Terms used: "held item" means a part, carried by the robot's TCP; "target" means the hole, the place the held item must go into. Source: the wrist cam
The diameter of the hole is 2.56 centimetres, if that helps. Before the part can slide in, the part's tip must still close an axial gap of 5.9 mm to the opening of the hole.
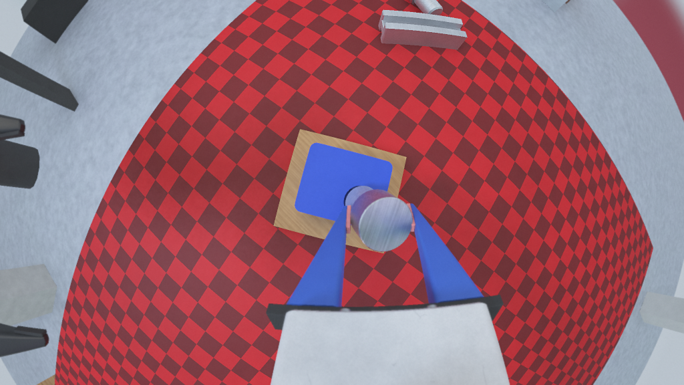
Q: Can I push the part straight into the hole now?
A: No. Tilt the part's back end 9° left and 17° up in the image, pivoting on its leading end. Then push it straight in.
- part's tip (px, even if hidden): x=361, y=201
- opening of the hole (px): x=360, y=202
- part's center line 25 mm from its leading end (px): x=372, y=211
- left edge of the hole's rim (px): x=343, y=202
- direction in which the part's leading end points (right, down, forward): [-0.21, -0.23, 0.95]
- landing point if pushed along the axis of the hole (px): x=360, y=202
